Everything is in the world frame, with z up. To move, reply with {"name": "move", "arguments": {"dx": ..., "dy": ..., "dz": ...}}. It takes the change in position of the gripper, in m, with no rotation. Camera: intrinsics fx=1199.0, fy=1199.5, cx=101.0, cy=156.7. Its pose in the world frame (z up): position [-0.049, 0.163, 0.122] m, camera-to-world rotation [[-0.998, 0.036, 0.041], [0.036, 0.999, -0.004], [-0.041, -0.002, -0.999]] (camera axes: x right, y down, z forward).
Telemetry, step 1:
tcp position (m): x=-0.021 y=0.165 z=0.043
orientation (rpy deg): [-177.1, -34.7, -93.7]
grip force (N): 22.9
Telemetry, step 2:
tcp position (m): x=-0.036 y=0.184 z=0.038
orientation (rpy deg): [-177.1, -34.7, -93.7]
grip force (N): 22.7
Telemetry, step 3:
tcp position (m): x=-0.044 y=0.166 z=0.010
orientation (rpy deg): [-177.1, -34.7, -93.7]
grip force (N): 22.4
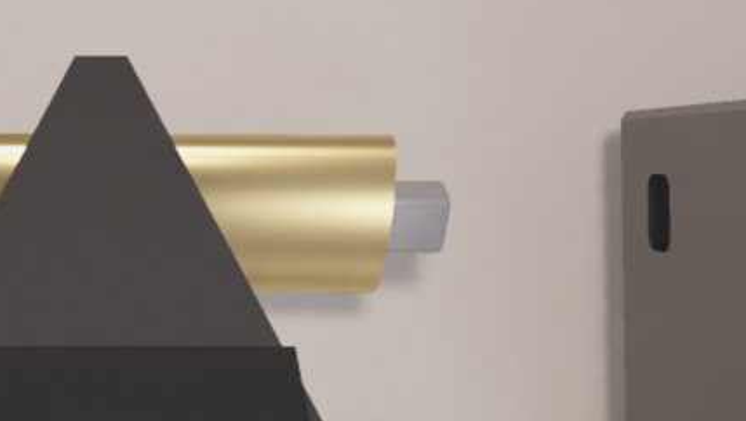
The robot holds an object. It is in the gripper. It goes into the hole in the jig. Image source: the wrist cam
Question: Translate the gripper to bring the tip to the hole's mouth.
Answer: {"name": "move", "arguments": {"dx": -0.018, "dy": 0.000, "dz": 0.002}}

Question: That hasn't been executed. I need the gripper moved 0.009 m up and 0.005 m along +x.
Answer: {"name": "move", "arguments": {"dx": 0.005, "dy": 0.000, "dz": 0.009}}

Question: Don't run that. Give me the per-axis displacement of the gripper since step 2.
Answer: x=-0.008 y=-0.018 z=-0.028
